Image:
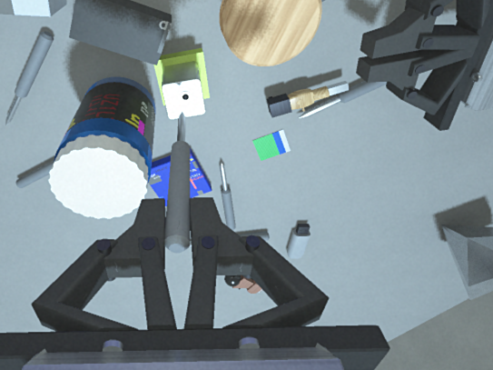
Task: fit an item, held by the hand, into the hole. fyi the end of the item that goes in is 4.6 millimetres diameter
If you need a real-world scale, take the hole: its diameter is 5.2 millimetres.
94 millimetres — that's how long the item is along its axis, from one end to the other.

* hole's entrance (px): (185, 97)
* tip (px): (182, 111)
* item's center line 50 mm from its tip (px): (180, 165)
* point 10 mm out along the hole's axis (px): (186, 104)
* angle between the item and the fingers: 3°
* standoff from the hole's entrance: 17.1 mm
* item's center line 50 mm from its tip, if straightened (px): (185, 165)
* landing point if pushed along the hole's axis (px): (181, 97)

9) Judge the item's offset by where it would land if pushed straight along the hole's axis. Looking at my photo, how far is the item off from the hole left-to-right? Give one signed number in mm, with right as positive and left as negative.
-2.8 mm

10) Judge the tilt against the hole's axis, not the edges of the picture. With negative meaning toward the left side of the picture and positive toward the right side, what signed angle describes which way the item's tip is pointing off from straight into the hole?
+3°

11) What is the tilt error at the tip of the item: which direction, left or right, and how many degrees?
Right, 3°
